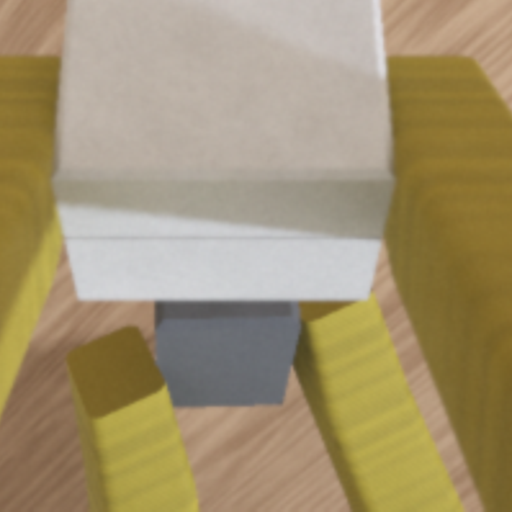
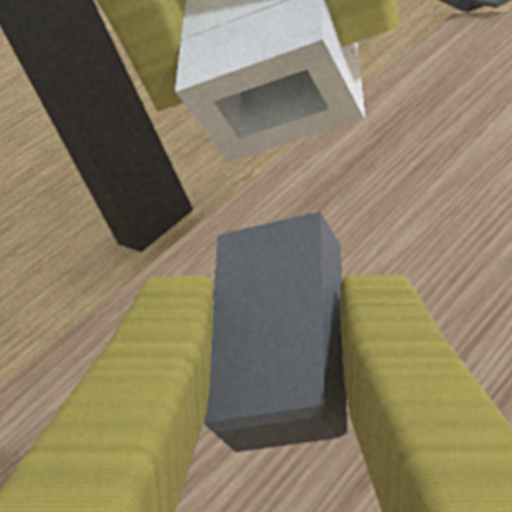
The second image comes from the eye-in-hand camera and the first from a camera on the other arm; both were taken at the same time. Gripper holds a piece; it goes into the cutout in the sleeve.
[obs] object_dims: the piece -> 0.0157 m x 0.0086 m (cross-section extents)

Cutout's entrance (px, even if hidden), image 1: [223, 201]
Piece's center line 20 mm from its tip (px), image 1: [221, 347]
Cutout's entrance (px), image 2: [271, 105]
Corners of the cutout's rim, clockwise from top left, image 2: [213, 101], [307, 69], [329, 109], [239, 138]
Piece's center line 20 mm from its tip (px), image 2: [277, 359]
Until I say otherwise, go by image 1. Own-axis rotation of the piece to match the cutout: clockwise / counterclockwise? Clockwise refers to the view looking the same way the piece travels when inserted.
Counterclockwise
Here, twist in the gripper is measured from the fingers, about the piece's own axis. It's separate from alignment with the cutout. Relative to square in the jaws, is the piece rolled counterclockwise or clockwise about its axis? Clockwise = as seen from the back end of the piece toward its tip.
Counterclockwise
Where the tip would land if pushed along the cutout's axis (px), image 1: [227, 182]
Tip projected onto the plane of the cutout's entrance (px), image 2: [278, 112]
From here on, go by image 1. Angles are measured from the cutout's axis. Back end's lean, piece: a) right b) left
b
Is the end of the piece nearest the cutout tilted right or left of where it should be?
right
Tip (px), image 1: [226, 287]
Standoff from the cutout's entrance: 25.6 mm
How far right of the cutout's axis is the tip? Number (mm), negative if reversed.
0.4
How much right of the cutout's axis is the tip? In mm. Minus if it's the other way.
0.4
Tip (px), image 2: [279, 235]
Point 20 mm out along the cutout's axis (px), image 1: [223, 285]
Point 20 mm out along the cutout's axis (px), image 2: [271, 198]
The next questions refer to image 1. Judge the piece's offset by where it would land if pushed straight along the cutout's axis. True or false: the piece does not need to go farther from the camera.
True
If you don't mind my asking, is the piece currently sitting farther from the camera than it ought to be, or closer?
farther
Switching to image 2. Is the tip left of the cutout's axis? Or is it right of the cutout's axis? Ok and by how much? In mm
1.2 mm right
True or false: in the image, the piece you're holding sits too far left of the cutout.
False
